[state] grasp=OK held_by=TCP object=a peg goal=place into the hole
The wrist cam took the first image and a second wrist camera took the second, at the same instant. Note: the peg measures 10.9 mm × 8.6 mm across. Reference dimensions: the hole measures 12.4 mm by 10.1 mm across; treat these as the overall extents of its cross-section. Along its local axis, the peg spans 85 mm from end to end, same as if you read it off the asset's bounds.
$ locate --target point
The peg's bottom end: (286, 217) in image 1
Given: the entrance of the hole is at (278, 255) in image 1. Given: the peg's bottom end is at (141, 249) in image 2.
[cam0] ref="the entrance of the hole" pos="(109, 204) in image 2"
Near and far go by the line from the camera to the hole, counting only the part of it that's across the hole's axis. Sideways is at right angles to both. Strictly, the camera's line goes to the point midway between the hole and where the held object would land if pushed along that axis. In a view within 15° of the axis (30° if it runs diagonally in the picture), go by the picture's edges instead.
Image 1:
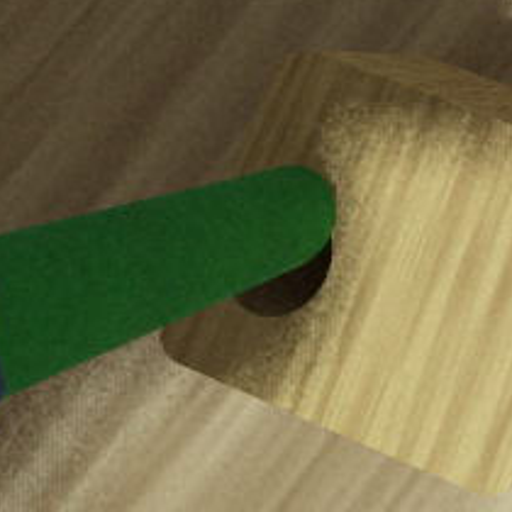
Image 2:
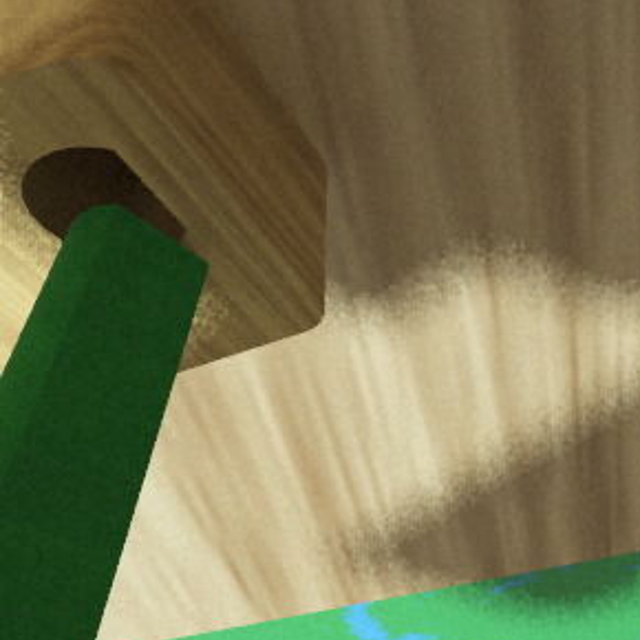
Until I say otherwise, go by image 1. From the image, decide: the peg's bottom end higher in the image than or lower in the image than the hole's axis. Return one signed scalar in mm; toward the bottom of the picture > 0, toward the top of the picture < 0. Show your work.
Tip at (286, 217), hole at (278, 255)
Gap along the axis ≈ 1.8 mm
Pushed straight in, it lands at (295, 215)
Its miss has a component of 35.4 px toward the top of the picture
Scale that way ≈ 9.48 px/mm
Offset = 35.4 / 9.48 = 3.7 mm
Answer: -3.7
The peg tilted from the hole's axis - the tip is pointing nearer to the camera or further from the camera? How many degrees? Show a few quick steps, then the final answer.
Tip at (286, 217)
30 mm back along its center line: (102, 279)
If it were straight, that would be at (68, 266)
The difference has a component of 32.7 px nearer to the camera
At about 12.11 px/mm, that's 32.7 / 12.11 = 2.7 mm
Its back end leans asin(2.7 / 30) = 5° that way, so its tip points further from the camera
Answer: 5° further
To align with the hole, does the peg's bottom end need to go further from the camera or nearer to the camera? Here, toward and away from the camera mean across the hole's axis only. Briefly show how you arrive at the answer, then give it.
Image 1: tip at (286, 217), hole at (278, 255)
Image 2: tip at (141, 249), hole at (109, 204)
Let g be the gap along the axis, d the offset away from image 1's camera, and s the offset downward in image 1
s ≈ -3.7 mm
In image 1 it looks -1.1 mm out along the axis: 0.53 g + 0.85 d + 0.02 s = -1.1
In image 2 it looks 3.5 mm out along the axis: 0.61 g - 0.77 d - 0.18 s = 3.5
Solving: g = 1.7 mm, d = -2.3 mm
Answer: Further
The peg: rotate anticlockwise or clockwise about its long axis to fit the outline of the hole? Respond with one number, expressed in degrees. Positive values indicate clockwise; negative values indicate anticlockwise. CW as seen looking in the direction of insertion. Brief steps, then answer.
Across its tip, its midline runs from (278, 270) to (293, 165)
Matched to the hole, that would run from (264, 268) to (307, 167)
So it's rolled about 17° anticlockwise
Answer: +17
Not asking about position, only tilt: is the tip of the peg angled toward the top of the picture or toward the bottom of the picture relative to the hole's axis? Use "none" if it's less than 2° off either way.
Up
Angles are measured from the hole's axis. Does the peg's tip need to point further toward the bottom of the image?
Yes
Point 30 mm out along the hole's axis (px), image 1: (60, 317)
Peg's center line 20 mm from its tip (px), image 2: (83, 402)
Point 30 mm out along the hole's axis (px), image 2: (47, 437)
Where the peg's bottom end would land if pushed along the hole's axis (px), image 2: (144, 238)
